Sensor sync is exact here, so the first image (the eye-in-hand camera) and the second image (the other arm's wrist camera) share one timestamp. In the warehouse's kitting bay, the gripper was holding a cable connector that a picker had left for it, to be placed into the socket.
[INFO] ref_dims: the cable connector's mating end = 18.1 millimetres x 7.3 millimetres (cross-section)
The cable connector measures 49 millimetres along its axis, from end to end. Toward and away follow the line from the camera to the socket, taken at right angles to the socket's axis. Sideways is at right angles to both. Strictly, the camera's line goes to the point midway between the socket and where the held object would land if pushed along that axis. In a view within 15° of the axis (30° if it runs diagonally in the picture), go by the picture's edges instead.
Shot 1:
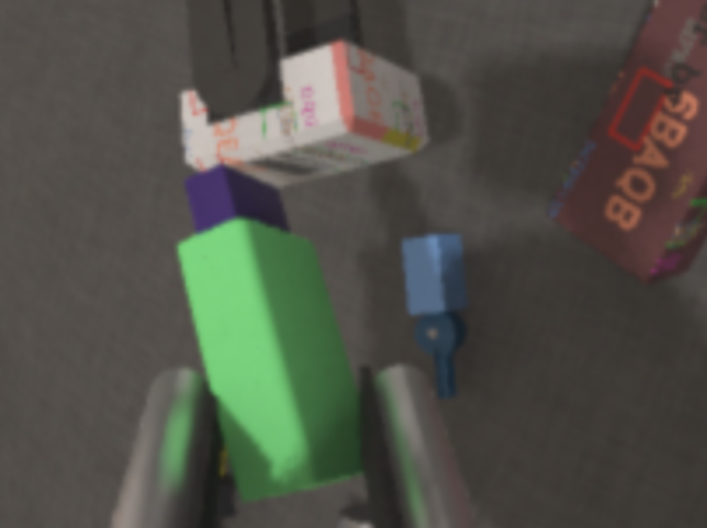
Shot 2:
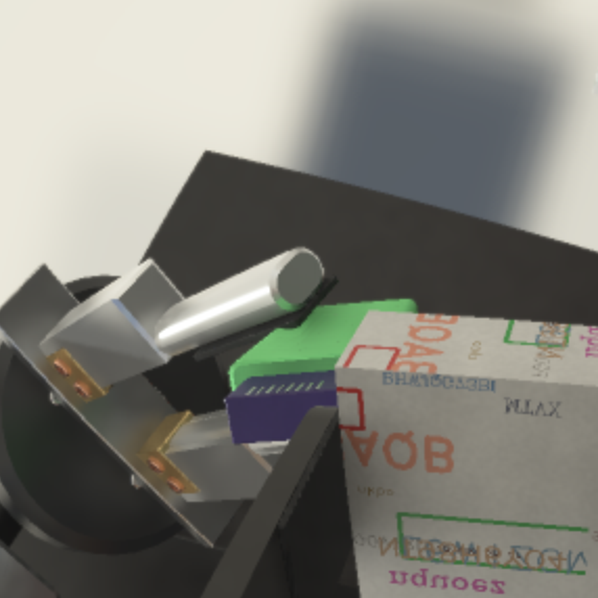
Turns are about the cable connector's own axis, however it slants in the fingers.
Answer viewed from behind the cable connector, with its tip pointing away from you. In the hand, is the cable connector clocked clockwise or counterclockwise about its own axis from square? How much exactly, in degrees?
Counterclockwise, 28.6°
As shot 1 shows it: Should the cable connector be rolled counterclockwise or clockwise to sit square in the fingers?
Clockwise
